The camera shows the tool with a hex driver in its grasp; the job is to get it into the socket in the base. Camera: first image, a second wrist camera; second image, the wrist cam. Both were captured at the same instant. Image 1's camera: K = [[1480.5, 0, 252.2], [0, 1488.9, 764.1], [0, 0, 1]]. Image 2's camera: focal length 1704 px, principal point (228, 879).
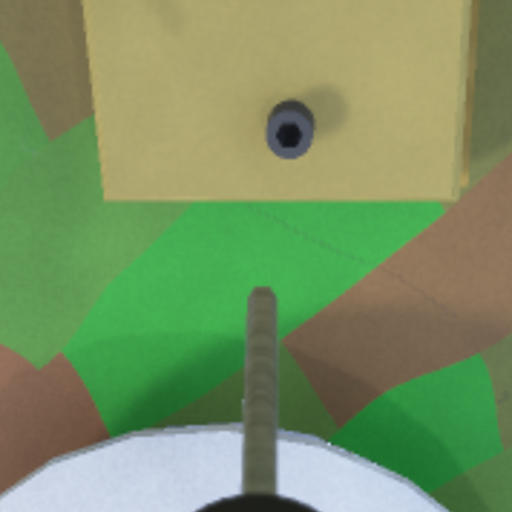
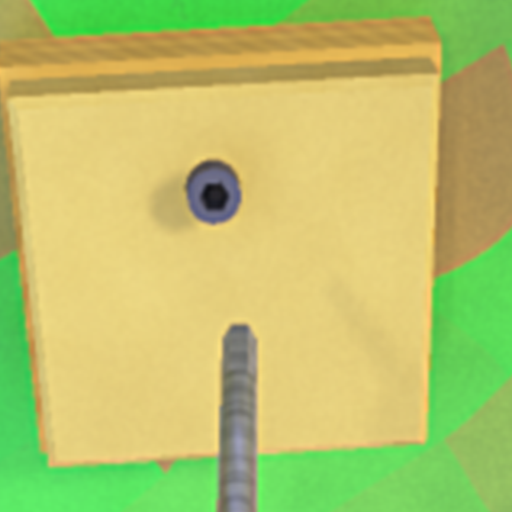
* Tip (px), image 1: (262, 297)
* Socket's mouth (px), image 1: (289, 135)
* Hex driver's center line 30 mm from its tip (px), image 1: (260, 439)
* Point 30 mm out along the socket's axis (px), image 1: (271, 241)
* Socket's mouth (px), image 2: (214, 197)
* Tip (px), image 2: (239, 337)
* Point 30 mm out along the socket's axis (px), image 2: (231, 294)
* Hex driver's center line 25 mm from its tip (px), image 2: (237, 468)
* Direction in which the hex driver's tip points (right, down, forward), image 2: [0.01, -0.67, 0.74]
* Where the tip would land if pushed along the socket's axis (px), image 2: (214, 193)
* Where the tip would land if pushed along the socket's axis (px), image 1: (289, 139)
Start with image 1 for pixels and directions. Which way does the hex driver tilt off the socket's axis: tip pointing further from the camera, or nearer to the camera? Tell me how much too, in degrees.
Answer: Further, 3°
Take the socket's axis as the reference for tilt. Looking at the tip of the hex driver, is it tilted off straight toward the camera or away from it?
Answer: Away
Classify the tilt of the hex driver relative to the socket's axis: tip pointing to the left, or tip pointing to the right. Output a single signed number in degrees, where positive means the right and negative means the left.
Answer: -4
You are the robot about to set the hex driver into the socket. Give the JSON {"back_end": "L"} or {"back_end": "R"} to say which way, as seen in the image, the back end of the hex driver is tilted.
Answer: {"back_end": "R"}
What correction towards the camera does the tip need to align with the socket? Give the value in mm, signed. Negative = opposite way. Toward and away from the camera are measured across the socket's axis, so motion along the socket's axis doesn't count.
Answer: 0
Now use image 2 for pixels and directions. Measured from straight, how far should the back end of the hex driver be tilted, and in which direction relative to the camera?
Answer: 2°, toward the camera
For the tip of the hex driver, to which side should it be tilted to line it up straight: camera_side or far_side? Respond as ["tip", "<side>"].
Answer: ["tip", "far_side"]
